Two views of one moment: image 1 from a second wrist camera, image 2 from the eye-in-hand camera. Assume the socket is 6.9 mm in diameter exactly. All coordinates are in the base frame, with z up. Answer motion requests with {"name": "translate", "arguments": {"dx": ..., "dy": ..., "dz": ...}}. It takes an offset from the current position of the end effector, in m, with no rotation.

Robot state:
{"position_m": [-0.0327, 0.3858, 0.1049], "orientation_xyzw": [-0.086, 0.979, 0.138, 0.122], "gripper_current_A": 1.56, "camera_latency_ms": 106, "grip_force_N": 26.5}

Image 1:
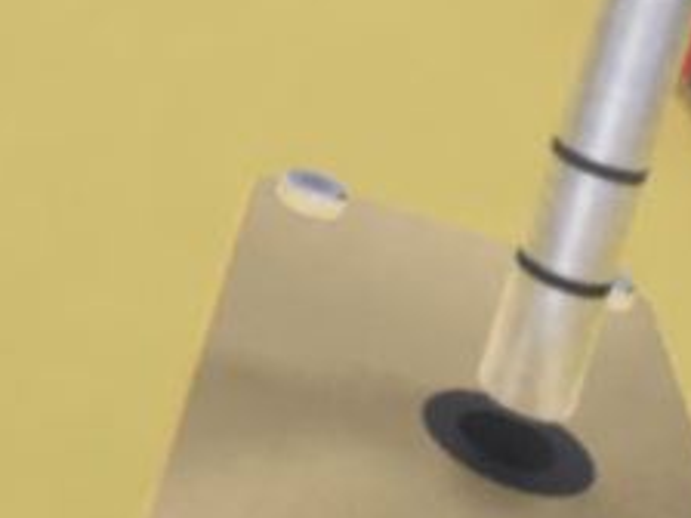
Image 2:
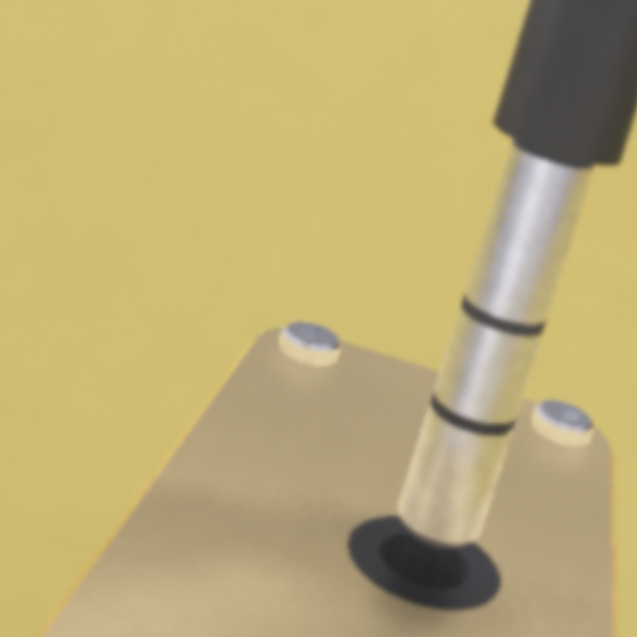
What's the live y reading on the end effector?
0.3858
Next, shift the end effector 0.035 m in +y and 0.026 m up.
{"name": "translate", "arguments": {"dx": 0.0000, "dy": 0.0350, "dz": 0.0260}}
